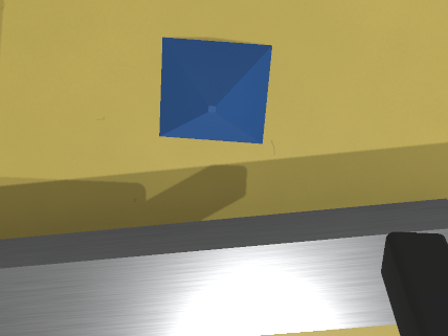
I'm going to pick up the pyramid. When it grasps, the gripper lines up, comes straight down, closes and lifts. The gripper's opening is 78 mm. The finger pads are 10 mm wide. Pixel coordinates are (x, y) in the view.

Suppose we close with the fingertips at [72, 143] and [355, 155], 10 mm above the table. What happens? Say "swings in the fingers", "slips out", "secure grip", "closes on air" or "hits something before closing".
closes on air
